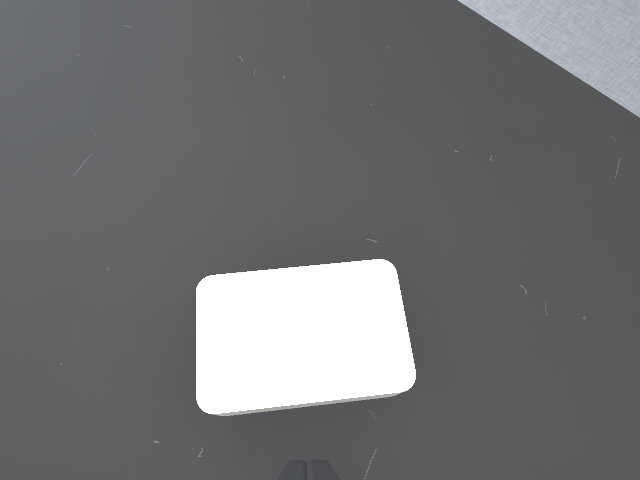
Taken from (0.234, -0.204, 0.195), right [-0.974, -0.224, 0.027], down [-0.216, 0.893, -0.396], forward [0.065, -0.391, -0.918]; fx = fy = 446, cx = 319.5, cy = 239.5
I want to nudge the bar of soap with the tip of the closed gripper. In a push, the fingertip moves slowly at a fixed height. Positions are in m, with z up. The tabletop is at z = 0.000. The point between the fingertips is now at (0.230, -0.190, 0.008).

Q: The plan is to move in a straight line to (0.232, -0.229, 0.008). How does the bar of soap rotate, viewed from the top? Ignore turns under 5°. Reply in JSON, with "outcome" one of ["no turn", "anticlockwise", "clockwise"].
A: {"outcome": "anticlockwise"}

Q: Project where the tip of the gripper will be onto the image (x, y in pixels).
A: (326, 366)

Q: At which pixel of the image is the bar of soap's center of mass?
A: (302, 336)
